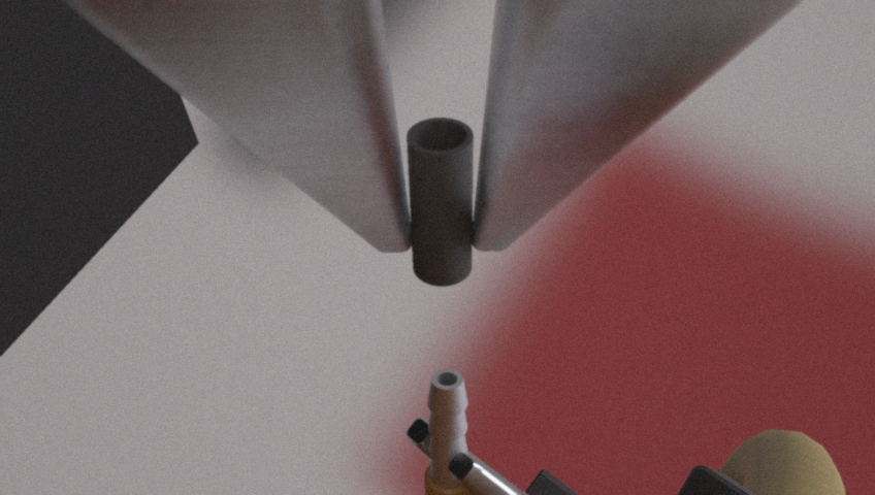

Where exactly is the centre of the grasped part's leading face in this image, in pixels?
(442, 267)
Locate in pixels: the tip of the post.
(447, 378)
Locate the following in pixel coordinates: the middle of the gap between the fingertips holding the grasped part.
(441, 238)
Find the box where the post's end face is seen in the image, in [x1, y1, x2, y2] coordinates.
[431, 368, 463, 389]
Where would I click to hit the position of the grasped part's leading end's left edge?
(412, 267)
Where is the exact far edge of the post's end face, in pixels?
(447, 368)
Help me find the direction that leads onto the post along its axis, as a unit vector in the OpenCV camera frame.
[0.02, 0.86, 0.52]
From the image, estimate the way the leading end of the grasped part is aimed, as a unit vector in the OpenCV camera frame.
[0.02, 0.77, 0.64]
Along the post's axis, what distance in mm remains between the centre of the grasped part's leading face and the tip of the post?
29.9 mm
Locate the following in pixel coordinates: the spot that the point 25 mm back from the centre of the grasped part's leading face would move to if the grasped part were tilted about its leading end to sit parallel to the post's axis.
(440, 147)
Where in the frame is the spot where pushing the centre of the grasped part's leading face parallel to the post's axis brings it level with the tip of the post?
(444, 388)
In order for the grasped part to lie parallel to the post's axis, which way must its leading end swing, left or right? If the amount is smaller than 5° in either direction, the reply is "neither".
neither
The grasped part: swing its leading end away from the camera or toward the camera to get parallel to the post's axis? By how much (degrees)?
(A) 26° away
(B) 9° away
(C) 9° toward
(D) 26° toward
C
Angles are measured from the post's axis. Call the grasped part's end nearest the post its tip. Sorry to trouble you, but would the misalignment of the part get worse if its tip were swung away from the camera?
Yes
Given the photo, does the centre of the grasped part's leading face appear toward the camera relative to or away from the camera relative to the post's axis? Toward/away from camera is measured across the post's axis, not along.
toward
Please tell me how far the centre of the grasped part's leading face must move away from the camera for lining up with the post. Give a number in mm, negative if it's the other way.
+3.0
